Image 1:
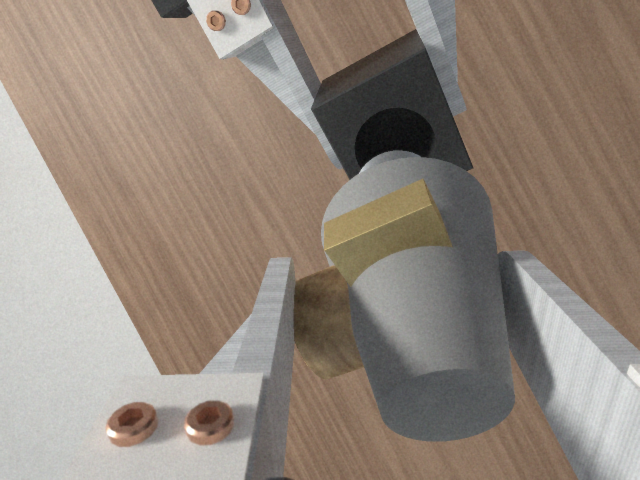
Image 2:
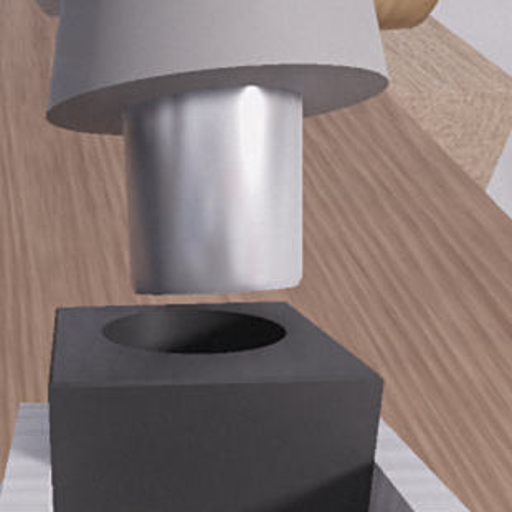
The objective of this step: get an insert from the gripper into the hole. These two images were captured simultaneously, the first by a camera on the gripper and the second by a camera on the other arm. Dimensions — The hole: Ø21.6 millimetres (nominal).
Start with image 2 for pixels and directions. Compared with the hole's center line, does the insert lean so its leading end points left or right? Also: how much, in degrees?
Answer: 3° right
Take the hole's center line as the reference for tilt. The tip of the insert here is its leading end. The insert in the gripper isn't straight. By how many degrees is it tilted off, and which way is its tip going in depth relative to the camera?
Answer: 8°, tip toward the camera
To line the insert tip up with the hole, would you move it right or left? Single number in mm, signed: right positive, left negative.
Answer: -2.5
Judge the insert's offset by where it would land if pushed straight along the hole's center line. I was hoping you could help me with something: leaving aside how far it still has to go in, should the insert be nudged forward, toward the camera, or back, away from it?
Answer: forward
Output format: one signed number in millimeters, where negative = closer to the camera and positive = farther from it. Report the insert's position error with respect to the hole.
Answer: 8.7
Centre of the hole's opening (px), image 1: [394, 148]
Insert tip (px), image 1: [394, 184]
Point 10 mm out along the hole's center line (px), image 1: [396, 162]
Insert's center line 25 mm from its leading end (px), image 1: [407, 241]
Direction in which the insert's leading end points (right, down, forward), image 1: [0.00, -0.64, 0.77]
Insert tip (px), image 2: [214, 289]
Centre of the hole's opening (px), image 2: [192, 329]
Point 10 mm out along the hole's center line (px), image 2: [194, 243]
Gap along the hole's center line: 3.1 mm
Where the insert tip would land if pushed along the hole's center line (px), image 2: [213, 313]
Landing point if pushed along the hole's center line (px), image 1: [393, 179]
